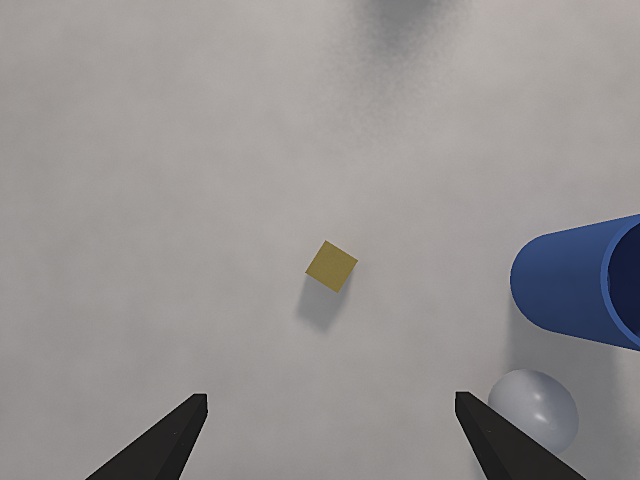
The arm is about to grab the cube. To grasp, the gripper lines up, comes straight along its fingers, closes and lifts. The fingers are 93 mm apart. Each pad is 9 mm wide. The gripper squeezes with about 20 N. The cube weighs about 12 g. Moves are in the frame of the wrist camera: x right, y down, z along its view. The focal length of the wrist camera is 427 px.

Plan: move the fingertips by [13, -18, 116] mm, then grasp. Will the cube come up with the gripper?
No.

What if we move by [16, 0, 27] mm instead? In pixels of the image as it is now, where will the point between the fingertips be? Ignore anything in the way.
[366, 378]

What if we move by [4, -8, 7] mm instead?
[340, 374]
